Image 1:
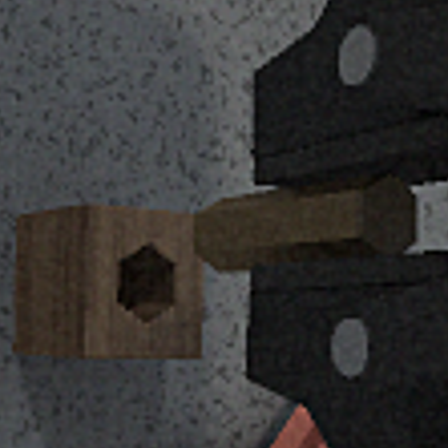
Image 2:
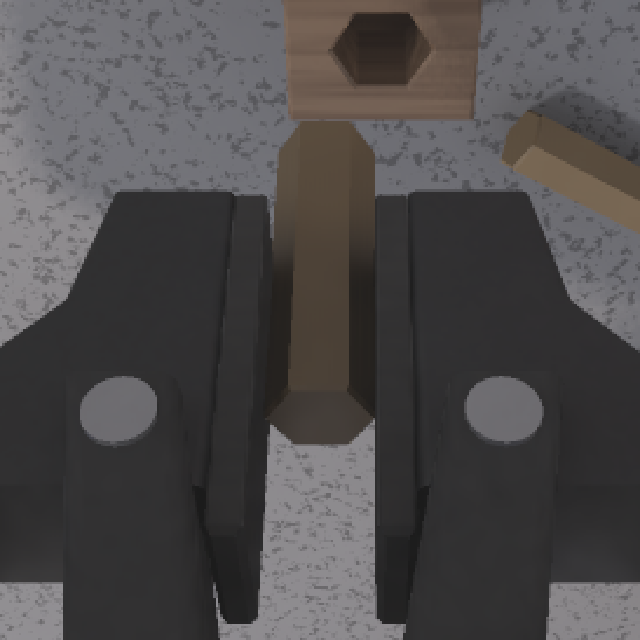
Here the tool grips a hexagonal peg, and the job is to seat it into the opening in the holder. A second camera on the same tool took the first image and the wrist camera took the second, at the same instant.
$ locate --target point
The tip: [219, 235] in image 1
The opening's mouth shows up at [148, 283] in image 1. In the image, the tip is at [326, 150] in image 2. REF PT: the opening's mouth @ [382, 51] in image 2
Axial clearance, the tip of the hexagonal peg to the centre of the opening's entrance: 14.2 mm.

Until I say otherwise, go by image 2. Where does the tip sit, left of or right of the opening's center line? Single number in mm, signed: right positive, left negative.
-5

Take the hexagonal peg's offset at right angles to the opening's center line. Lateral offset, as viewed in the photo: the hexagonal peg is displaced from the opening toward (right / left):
Left

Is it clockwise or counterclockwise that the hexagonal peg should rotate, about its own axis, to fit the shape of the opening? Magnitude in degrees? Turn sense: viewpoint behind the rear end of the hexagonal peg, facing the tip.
0°

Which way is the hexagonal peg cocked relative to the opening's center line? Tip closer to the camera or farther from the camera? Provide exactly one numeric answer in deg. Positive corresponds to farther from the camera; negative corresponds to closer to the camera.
-4

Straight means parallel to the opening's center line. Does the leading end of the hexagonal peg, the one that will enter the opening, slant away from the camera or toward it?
toward

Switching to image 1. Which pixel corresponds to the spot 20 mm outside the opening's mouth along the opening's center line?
[253, 279]

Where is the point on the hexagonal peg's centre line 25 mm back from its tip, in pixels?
[374, 218]

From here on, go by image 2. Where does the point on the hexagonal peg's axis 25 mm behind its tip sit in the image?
[320, 394]

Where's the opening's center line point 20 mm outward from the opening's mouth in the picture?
[385, 193]

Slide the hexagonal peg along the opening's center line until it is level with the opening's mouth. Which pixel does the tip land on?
[329, 53]

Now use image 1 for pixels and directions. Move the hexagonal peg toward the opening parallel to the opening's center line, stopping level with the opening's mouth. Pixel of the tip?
[148, 243]
